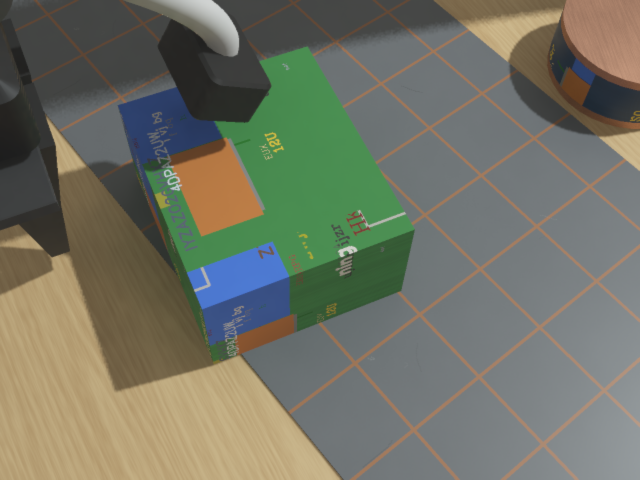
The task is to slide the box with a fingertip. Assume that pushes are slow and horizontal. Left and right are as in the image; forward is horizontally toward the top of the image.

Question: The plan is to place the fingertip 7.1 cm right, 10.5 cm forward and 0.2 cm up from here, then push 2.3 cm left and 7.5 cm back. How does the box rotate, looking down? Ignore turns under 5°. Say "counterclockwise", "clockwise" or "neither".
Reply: counterclockwise
